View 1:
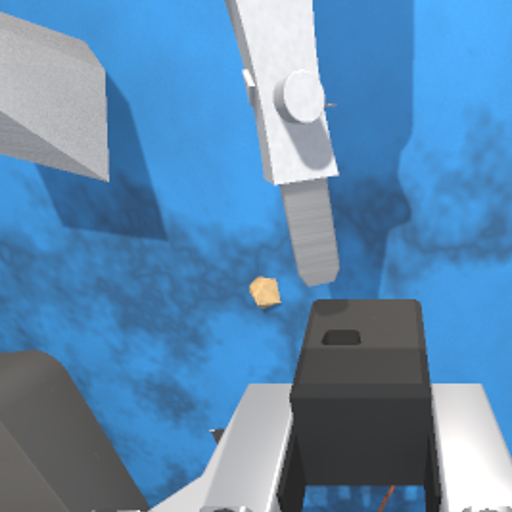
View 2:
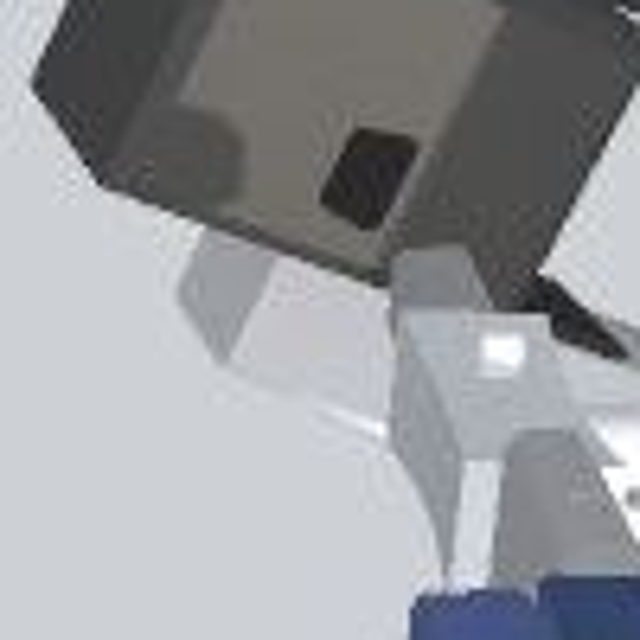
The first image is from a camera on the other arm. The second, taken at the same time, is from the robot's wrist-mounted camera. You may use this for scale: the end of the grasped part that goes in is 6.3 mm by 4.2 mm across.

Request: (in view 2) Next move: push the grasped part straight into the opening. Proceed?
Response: No. Swing the grasped part's back end 9 deg right and 2 deg up in the image, pivoting on its tip. Turn it 22 deg clockwise, as seen from its back end. Shift the grasped part 3 mm up in the image. Then push it straight in.
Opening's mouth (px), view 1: [341, 337]
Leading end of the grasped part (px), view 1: [319, 281]
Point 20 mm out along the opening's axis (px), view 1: [331, 210]
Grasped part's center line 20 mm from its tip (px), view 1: [289, 117]
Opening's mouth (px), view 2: [367, 177]
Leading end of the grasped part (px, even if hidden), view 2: [420, 279]
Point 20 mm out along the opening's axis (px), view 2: [480, 297]
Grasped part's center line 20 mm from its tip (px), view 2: [488, 430]
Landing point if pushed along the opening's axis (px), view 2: [364, 218]
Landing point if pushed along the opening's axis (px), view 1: [326, 340]

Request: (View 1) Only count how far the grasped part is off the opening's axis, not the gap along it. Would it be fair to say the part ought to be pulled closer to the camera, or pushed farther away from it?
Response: pushed

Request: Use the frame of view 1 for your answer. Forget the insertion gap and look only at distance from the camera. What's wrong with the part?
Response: Too close to the camera.
